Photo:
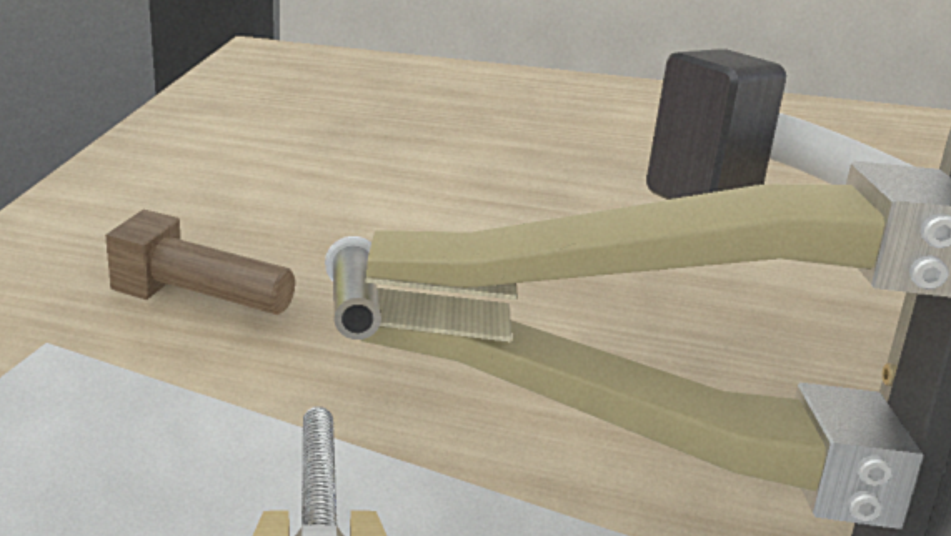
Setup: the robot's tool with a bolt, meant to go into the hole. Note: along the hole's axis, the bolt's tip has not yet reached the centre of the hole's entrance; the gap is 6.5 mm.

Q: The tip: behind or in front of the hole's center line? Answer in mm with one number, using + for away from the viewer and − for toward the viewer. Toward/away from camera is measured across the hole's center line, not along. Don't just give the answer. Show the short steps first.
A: Tip at [318, 418], hole at [357, 318]
Gap along the axis ≈ 6.5 mm
Pushed straight in, it lands at [317, 400]
Its miss has a component of 80.1 px away from the viewer
Scale that way ≈ 4.55 px/mm
Offset = 80.1 / 4.55 = 17.6 mm
Answer: 17.6

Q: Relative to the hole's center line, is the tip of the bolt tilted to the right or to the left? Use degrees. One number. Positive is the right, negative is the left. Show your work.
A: Tip at [318, 418]
30 mm back along its center line: [319, 528]
If it were straight, that would be at [318, 518]
The difference has a component of 0.3 px to the right
At about 6.06 px/mm, that's 0.3 / 6.06 = 0.0 mm
Its rear end leans asin(0.0 / 30) = 0° that way
Answer: 0

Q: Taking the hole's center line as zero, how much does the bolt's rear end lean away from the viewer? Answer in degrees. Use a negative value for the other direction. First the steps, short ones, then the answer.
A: If it were straight, the bolt would be seen about 32° from end-on
It's seen about 36° from end-on
Its rear end leans 36 - 32 = 4° away from the viewer, so its tip points toward the viewer
Answer: 4
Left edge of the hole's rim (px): [341, 319]
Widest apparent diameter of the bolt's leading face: 30 px
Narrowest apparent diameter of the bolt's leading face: 25 px
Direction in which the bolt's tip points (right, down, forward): [-0.01, -0.39, 0.92]
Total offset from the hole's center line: 19.5 mm
